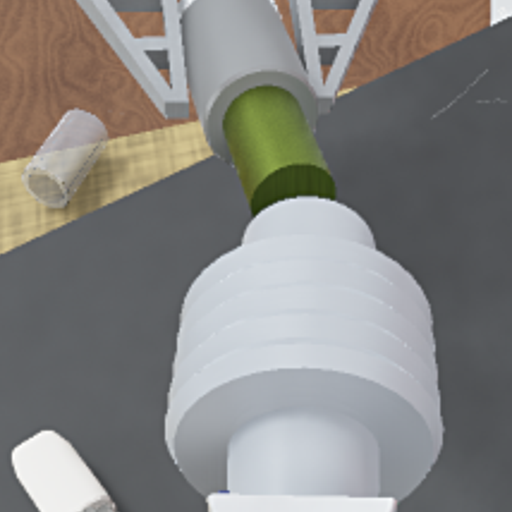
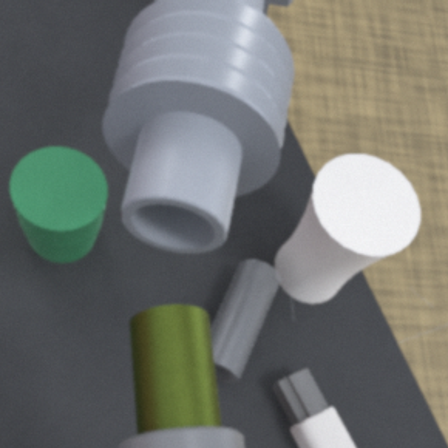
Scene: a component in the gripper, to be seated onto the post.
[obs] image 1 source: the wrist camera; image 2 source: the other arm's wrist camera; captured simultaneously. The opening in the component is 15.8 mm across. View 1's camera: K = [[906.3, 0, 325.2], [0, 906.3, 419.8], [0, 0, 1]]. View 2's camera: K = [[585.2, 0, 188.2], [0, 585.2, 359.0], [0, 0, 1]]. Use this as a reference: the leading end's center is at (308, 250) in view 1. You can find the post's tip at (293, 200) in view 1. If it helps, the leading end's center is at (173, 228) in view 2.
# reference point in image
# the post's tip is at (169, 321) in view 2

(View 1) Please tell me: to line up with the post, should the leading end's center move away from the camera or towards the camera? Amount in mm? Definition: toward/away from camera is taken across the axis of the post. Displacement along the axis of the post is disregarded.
4.7 mm away

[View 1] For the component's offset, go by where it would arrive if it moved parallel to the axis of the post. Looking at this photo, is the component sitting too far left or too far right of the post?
It's sitting too far left.

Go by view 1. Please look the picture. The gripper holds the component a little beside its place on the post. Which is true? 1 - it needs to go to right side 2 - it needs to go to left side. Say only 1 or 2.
1

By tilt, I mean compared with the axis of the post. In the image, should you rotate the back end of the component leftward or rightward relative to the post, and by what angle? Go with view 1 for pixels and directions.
Rightward, 15°

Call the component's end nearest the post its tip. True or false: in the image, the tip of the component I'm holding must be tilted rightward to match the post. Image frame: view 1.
False

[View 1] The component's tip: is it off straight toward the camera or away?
Away, by 8°.

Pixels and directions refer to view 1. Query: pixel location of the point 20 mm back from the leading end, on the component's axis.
(306, 346)

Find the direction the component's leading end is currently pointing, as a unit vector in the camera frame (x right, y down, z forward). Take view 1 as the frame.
[0.00, -0.77, 0.64]

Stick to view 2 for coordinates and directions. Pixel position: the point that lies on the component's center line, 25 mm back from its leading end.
(197, 116)

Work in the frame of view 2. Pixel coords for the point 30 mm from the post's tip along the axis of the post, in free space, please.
(156, 181)

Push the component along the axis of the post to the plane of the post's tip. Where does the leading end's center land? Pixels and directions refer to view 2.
(181, 310)

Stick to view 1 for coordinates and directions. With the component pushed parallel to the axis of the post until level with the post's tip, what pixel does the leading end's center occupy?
(281, 181)

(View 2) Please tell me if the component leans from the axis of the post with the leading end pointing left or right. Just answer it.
Left

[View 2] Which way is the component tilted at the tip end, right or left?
Left

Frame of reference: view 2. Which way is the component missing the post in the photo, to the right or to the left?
It's missing it to the right.

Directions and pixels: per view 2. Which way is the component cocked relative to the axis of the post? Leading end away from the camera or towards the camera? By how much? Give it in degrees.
2° away

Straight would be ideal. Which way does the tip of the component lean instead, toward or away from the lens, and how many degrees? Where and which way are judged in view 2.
Away from the lens, 2°
